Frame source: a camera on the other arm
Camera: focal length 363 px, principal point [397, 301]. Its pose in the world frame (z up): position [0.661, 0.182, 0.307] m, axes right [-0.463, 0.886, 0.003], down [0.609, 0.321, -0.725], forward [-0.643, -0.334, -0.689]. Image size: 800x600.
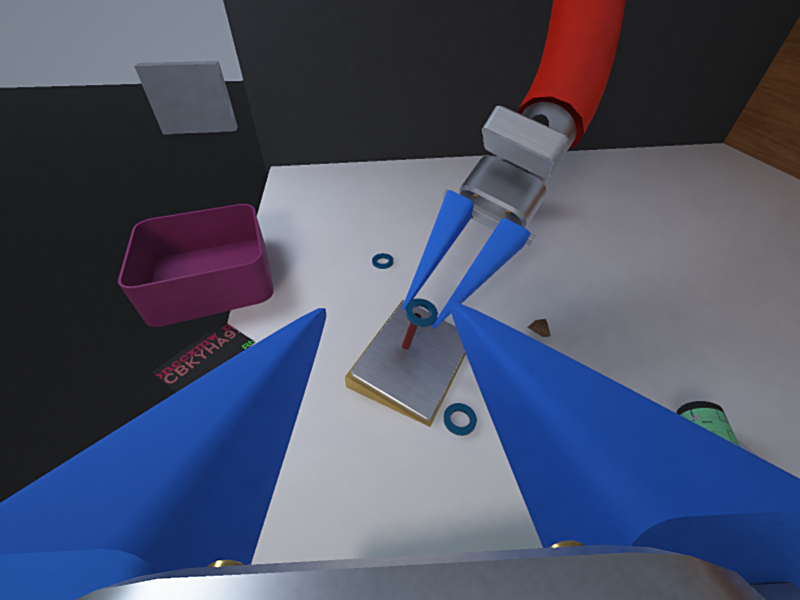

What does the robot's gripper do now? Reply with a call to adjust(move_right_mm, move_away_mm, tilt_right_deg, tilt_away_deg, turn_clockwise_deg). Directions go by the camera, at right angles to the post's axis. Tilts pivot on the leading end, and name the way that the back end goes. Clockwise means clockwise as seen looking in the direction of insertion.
adjust(-2.4, -1.2, 0, 0, 0)
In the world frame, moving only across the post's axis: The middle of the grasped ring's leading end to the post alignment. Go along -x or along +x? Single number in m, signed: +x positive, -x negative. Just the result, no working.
0.002
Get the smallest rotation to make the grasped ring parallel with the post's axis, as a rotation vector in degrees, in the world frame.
[0, 0, 0]
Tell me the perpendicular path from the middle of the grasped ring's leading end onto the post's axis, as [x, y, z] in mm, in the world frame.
[1.6, -2.1, 0.5]
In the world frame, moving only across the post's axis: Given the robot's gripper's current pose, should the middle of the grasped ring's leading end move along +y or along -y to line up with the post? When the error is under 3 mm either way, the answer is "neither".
neither
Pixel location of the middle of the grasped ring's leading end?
[420, 314]
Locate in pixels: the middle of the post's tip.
[416, 316]
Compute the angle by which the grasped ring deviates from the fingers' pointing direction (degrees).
62.5
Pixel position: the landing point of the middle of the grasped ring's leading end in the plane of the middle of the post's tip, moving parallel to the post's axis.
[419, 316]
